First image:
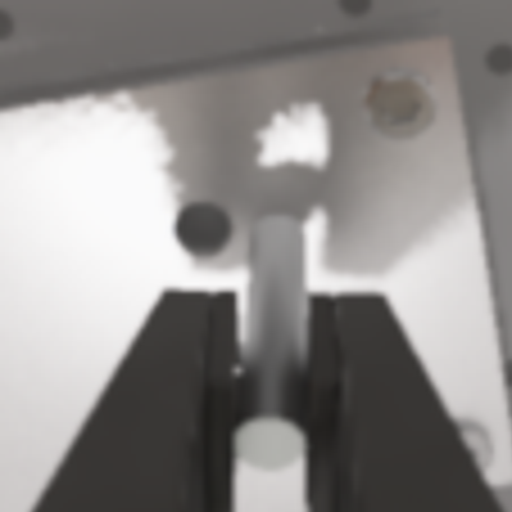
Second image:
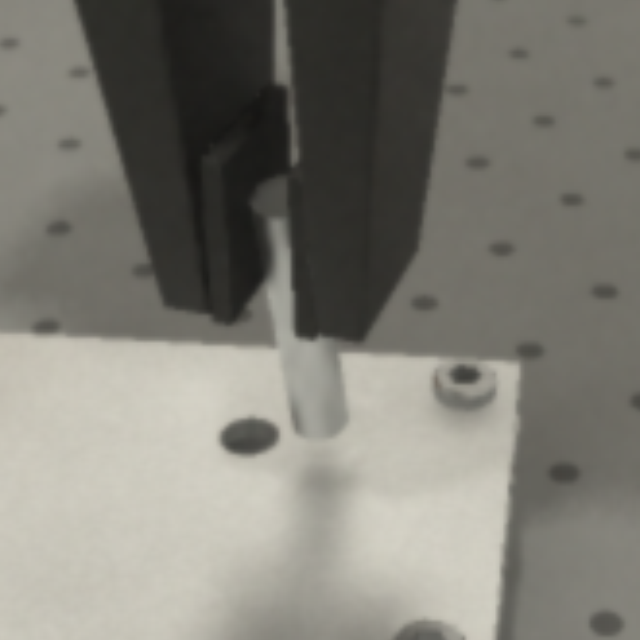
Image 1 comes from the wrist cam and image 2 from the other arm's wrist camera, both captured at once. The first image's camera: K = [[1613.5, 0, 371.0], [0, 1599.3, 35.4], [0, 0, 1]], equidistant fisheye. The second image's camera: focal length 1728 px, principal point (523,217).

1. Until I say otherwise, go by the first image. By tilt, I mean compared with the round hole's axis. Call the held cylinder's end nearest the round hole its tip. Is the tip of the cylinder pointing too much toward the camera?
Yes
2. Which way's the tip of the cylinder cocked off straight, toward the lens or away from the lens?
Toward
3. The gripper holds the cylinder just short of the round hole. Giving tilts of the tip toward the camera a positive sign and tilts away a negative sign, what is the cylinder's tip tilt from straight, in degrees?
+11°
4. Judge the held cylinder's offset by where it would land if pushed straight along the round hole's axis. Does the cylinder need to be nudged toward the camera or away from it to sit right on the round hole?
Away from it
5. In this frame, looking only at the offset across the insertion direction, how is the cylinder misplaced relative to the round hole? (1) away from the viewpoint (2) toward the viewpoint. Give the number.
2
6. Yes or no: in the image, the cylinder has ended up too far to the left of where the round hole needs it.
No
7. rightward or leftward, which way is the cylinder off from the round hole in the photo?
rightward
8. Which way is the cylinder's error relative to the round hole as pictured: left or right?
Right
